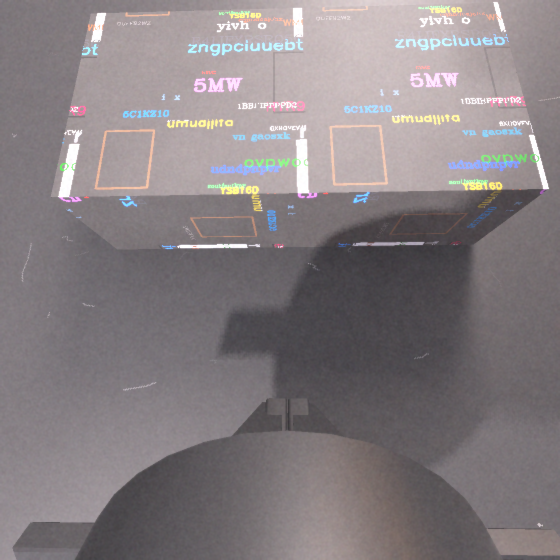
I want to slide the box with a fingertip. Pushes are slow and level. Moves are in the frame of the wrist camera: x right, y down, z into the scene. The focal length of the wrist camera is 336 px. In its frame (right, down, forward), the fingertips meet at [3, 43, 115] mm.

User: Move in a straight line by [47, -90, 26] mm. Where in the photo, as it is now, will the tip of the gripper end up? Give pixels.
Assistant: [397, 169]

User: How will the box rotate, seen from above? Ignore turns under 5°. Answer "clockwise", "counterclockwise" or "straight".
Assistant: counterclockwise
